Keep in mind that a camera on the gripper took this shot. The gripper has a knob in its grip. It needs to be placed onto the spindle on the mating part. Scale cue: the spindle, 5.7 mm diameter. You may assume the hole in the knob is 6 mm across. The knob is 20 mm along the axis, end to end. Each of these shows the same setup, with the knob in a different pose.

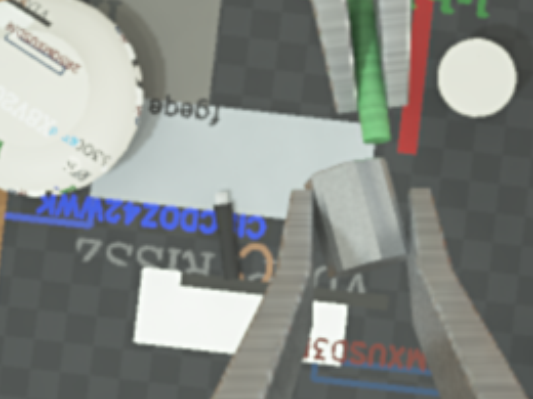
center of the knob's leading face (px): [345, 171]

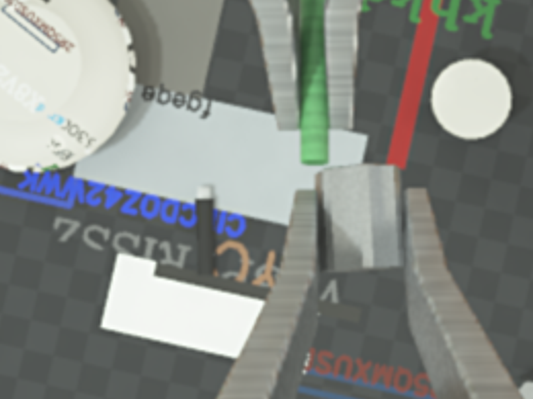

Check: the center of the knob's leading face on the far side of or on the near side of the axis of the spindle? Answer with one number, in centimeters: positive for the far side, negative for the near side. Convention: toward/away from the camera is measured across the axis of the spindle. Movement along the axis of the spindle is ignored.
+0.35
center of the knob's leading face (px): [358, 170]

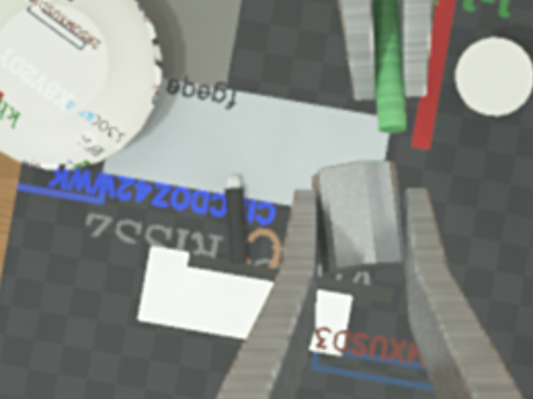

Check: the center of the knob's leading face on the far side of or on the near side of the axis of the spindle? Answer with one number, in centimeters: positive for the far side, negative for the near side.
-0.13
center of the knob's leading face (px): [354, 170]

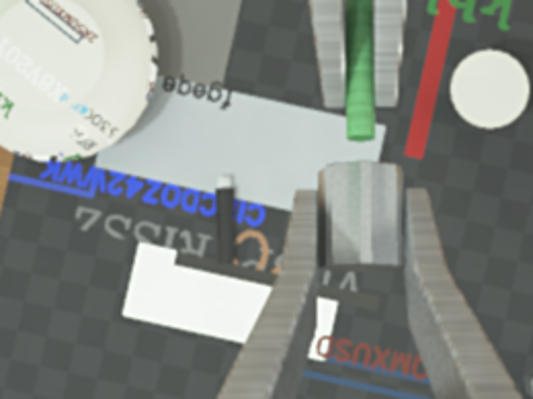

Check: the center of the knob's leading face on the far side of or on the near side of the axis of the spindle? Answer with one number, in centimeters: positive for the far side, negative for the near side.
0.00
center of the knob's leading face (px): [361, 170]

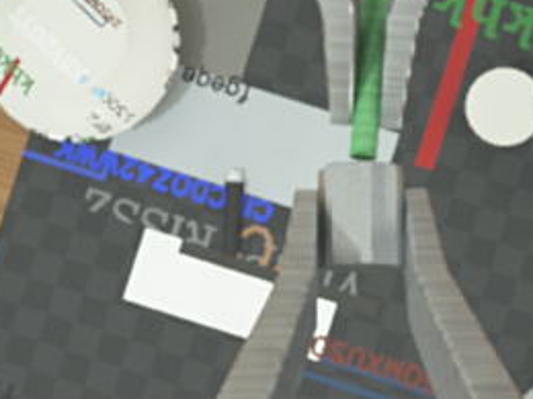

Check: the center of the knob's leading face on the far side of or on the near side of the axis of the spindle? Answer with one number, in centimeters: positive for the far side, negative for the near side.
-0.40
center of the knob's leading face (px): [361, 170]

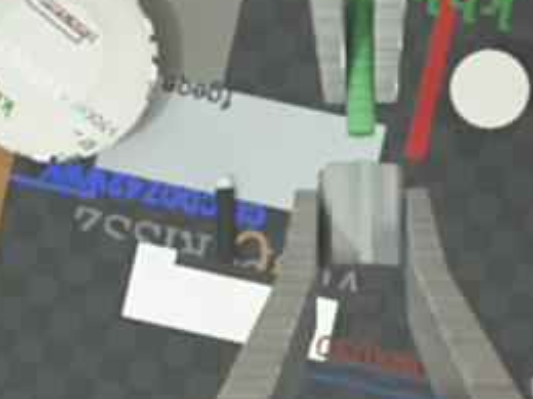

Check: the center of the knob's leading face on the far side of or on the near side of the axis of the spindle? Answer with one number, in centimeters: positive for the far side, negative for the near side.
-0.01
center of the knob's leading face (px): [361, 170]

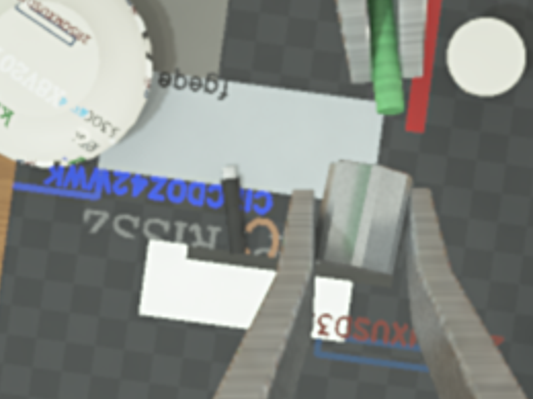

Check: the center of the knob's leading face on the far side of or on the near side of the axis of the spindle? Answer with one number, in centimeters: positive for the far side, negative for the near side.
-0.18
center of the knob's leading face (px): [372, 171]

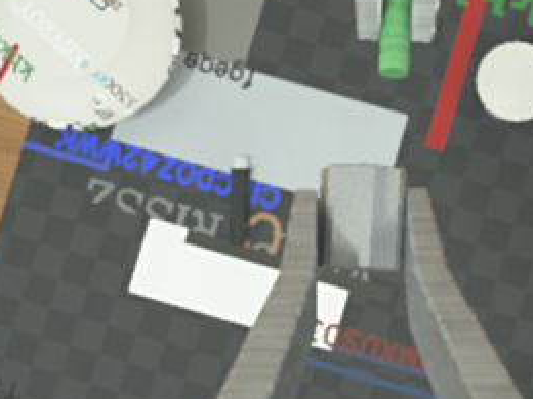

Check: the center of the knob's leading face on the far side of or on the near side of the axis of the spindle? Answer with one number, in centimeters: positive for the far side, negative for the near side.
+0.90
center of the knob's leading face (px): [365, 170]
